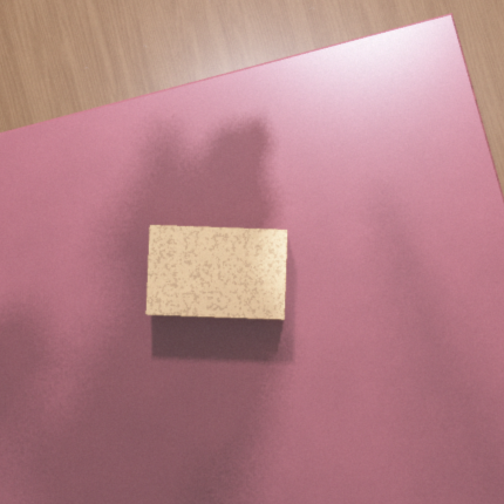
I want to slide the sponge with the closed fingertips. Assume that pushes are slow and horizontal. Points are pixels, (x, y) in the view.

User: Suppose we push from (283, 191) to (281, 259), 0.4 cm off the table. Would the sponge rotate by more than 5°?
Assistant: Yes
